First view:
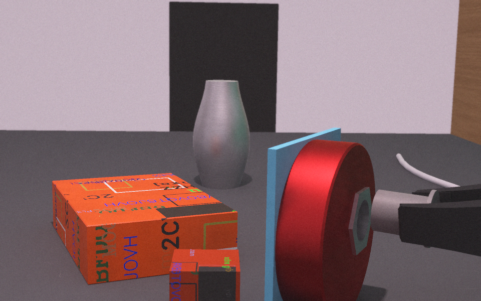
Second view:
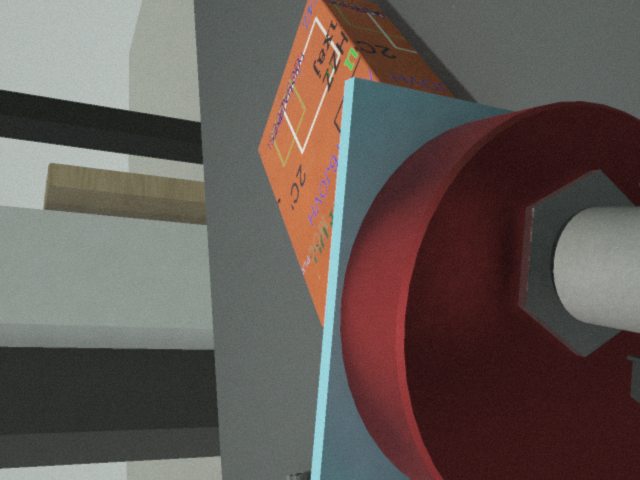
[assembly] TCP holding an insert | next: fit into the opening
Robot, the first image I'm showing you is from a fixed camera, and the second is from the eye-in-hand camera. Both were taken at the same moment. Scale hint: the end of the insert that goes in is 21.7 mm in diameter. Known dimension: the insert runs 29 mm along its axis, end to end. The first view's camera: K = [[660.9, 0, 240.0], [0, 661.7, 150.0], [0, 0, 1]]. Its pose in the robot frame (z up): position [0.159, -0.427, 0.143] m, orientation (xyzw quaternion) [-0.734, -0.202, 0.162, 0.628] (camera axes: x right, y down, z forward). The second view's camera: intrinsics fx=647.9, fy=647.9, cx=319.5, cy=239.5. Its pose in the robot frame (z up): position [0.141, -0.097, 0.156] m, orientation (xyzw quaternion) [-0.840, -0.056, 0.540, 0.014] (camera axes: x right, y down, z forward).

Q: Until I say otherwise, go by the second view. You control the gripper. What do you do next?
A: Move the insert 6.8 mm away from the camera. Then slide it straight in.
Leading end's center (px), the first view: (376, 210)
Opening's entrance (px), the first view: (363, 220)
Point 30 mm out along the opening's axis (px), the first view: (420, 228)
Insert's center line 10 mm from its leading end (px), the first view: (395, 213)
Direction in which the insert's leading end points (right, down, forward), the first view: [-0.88, -0.11, 0.45]
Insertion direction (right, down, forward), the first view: [-0.89, -0.08, 0.44]
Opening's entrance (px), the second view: (592, 263)
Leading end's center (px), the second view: (596, 265)
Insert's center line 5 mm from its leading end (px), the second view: (619, 267)
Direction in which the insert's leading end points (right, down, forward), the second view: [-0.44, -0.04, 0.90]
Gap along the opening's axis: 7.2 mm
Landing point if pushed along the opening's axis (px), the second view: (567, 263)
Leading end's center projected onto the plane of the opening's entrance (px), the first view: (363, 208)
